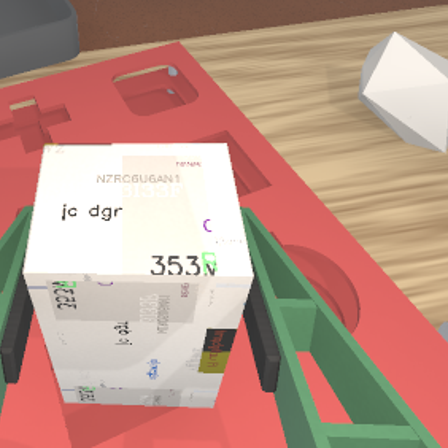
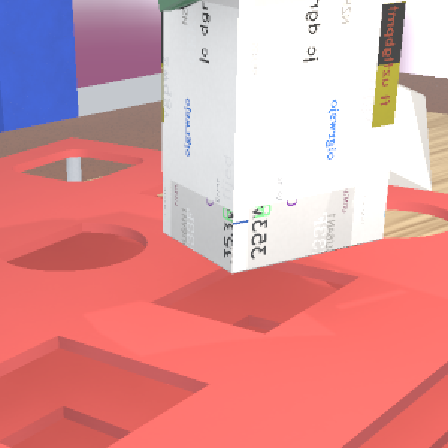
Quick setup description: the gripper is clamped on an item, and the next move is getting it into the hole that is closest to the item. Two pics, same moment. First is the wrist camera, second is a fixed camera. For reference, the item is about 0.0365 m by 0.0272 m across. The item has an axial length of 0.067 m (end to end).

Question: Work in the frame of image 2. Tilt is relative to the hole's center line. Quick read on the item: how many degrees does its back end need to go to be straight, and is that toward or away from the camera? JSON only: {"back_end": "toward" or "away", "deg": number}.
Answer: {"back_end": "away", "deg": 2}
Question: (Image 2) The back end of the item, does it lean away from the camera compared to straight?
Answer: No
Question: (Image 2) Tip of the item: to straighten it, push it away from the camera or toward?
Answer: Toward
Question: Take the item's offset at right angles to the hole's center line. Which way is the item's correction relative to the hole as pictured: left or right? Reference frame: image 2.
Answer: Left
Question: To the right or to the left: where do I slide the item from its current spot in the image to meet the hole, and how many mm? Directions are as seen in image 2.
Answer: To the left, 3 mm
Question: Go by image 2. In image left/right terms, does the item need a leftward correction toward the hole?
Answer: Yes
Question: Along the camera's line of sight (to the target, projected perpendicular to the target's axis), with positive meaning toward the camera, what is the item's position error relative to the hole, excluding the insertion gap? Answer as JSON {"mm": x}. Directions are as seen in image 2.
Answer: {"mm": -4}
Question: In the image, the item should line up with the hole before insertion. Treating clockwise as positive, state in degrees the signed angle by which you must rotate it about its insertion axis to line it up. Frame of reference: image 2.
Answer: -23°
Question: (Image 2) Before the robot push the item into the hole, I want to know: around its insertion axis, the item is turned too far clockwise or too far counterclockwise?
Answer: Too far clockwise
